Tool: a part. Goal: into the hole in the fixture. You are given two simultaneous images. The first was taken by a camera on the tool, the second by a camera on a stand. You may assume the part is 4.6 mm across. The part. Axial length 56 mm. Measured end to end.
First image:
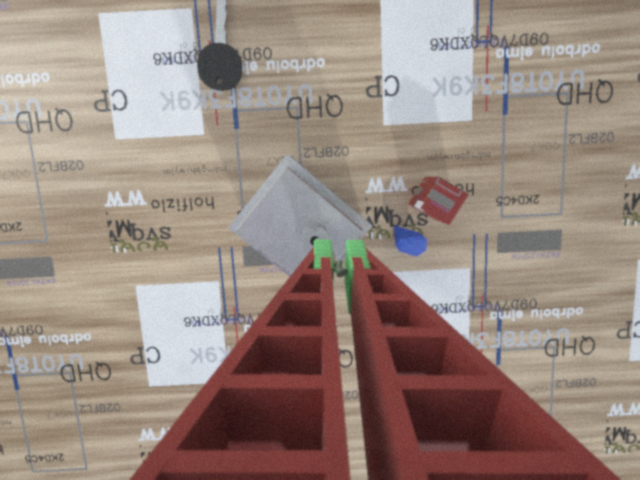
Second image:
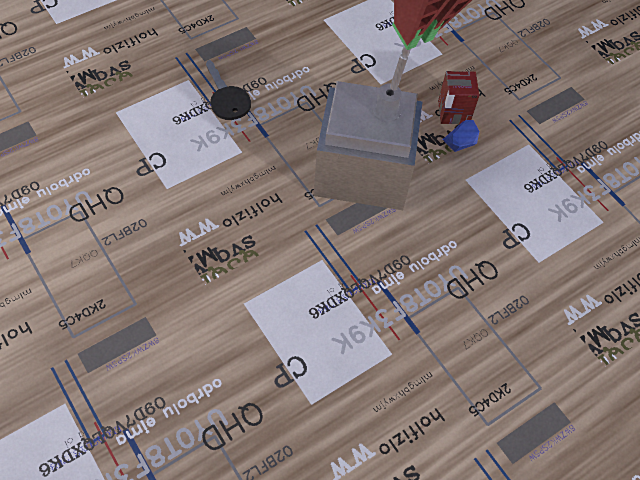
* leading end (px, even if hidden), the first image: (319, 242)
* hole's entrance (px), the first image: (315, 241)
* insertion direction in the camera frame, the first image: [-0.01, -0.17, 0.99]
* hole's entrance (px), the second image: (390, 92)
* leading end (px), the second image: (393, 88)
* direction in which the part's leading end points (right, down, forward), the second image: [-0.16, 0.55, 0.82]
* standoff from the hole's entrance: 3.0 mm
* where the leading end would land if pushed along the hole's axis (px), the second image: (392, 91)
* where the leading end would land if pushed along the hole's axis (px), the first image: (319, 241)
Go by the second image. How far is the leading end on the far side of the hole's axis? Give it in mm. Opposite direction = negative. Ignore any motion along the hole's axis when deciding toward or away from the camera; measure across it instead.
1.1
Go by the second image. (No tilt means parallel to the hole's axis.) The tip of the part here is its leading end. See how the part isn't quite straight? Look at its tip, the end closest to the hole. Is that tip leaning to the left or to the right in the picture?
Left
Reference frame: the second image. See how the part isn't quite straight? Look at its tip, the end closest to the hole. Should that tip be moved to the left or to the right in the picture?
Right
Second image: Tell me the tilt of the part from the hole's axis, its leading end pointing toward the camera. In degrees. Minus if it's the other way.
5
